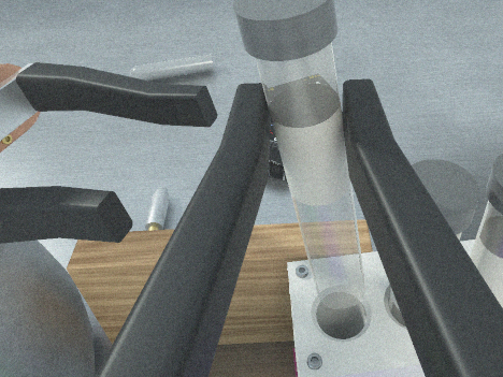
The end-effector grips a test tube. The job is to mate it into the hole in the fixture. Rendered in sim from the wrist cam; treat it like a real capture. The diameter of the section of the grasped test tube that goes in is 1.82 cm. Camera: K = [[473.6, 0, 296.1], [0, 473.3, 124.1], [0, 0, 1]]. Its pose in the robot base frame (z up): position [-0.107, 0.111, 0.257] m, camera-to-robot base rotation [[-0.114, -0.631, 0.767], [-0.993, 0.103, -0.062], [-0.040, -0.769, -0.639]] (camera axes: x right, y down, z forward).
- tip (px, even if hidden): x=341, y=288
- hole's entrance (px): x=341, y=312
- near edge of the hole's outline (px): x=340, y=336
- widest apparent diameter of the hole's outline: 51 px
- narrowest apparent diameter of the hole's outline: 47 px
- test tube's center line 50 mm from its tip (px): x=323, y=198
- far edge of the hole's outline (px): x=342, y=289
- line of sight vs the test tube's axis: 31°
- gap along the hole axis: 8.4 mm
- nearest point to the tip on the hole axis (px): x=341, y=300
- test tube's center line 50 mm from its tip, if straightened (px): x=344, y=197
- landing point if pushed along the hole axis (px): x=340, y=300
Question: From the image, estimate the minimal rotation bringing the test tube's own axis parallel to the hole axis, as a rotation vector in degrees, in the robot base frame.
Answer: [7, -1, 0]
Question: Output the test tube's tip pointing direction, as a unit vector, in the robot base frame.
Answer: [-0.02, -0.13, -0.99]
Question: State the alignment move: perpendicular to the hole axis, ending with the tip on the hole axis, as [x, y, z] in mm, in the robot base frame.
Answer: [-4.8, 0.7, 0.0]
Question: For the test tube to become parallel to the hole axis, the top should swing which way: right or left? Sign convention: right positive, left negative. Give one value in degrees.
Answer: 7
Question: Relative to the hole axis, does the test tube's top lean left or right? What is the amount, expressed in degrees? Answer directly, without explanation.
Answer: left, 7°
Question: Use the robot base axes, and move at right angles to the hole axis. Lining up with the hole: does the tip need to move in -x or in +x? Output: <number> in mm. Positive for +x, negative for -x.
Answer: -4.8
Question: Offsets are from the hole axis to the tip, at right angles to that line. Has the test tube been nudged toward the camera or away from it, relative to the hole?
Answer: Away from it
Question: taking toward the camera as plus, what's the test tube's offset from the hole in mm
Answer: -4.8 mm
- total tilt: 7°
